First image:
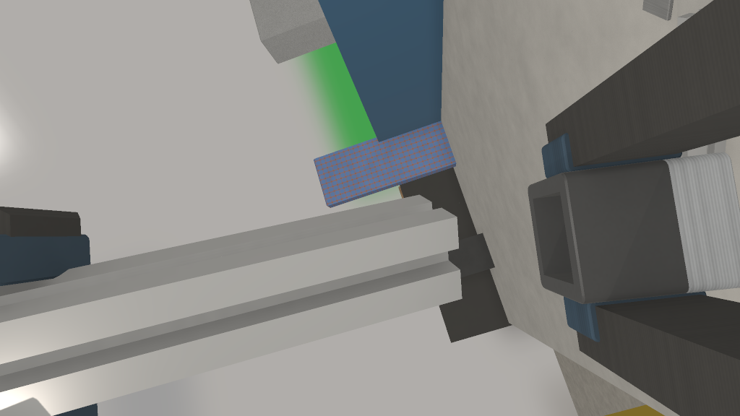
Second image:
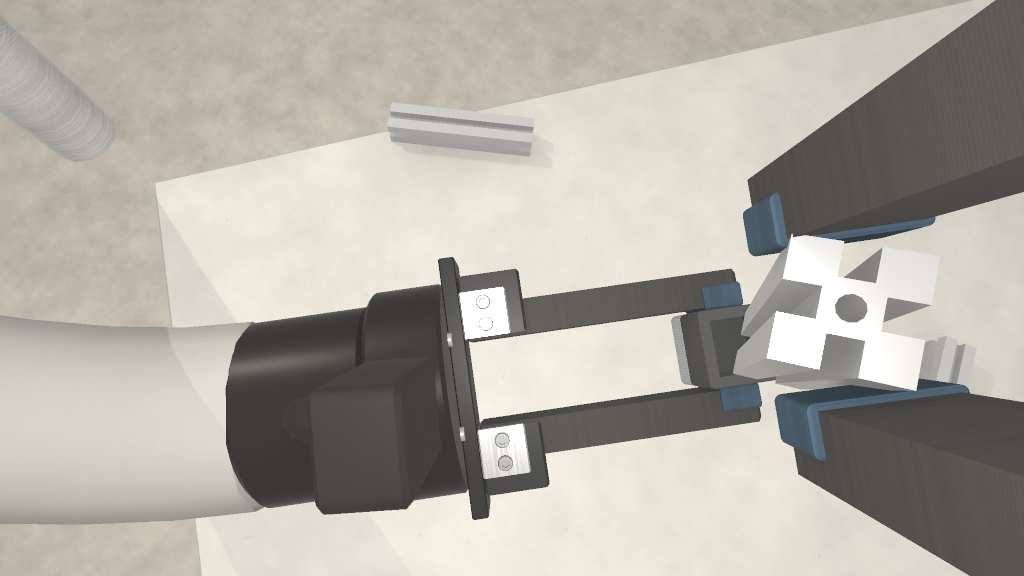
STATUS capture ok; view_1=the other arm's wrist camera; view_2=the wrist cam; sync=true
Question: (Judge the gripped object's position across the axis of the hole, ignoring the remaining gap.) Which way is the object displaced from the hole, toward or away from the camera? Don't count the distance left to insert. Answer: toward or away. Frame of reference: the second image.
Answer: toward

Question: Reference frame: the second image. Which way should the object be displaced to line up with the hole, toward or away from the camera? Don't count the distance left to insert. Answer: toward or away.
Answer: away

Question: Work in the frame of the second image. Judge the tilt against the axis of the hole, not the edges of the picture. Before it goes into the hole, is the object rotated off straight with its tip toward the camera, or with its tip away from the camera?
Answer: It's rotated with its tip away from the camera.

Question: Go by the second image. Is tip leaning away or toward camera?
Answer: away

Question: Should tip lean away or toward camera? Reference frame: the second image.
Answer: toward

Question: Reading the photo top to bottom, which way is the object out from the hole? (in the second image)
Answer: Toward the bottom

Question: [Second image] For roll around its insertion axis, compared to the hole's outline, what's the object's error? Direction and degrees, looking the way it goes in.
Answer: Clockwise 22°

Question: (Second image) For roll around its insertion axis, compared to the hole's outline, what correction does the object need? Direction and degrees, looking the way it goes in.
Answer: Counterclockwise 22°

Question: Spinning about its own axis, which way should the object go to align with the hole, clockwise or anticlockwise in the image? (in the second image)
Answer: It should go anticlockwise.

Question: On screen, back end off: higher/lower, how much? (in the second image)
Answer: Higher, 4°

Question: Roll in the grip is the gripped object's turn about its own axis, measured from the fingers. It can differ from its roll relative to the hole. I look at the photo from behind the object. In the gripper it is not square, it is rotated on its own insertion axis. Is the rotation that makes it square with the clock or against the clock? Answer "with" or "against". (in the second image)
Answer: against

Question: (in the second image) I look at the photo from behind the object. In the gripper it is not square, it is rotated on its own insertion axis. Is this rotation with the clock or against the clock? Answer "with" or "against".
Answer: with

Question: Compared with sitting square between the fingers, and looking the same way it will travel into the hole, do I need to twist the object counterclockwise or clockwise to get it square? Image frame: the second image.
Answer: counterclockwise
